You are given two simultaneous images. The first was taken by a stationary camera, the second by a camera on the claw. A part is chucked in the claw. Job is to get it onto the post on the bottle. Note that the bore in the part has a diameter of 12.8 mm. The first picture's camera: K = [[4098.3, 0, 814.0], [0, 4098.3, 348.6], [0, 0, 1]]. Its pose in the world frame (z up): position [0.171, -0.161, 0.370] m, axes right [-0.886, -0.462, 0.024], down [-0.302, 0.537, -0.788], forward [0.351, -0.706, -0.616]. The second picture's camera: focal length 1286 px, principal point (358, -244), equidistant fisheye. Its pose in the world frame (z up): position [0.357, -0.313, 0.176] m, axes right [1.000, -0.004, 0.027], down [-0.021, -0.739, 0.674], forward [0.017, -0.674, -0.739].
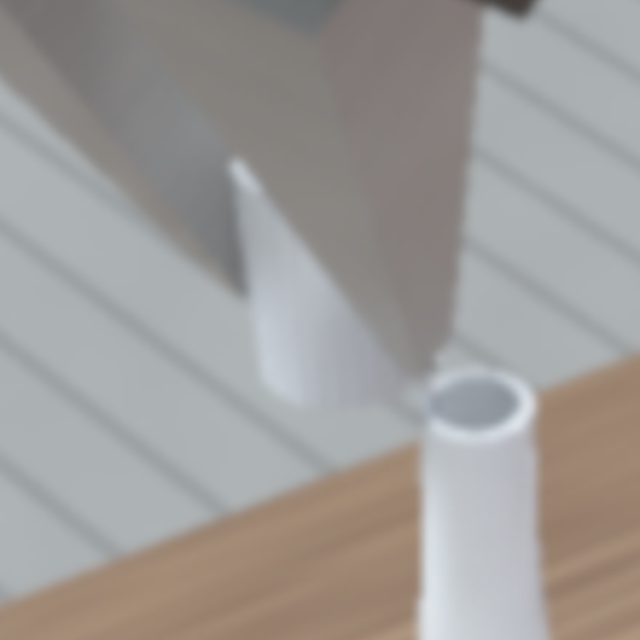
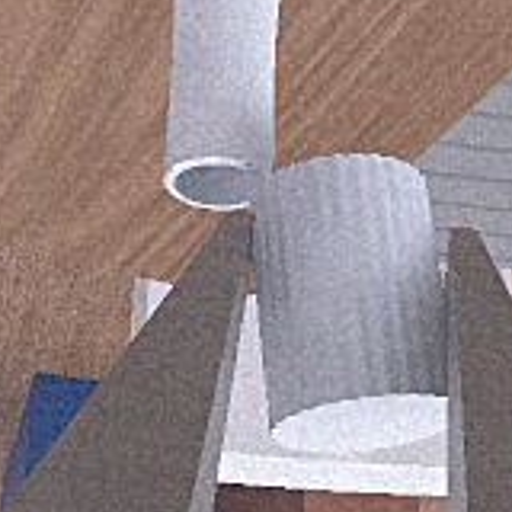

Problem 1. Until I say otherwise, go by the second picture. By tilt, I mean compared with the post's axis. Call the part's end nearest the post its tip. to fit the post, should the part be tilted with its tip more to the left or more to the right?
right
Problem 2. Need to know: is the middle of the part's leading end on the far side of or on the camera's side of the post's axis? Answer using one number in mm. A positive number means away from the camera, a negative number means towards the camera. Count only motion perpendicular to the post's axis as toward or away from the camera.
-4.2
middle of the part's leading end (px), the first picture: (351, 359)
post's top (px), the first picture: (476, 403)
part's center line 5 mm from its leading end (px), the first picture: (345, 317)
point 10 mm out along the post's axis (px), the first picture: (473, 324)
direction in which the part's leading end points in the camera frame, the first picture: [0.05, 0.83, 0.56]
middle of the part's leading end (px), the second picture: (336, 196)
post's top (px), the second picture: (218, 185)
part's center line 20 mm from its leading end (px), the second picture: (362, 381)
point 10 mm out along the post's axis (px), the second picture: (214, 271)
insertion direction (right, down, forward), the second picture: [-0.03, -0.67, 0.74]
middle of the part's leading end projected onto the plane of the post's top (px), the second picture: (336, 168)
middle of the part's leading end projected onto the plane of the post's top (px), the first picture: (353, 384)
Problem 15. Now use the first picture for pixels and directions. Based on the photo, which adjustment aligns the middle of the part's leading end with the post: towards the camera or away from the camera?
towards
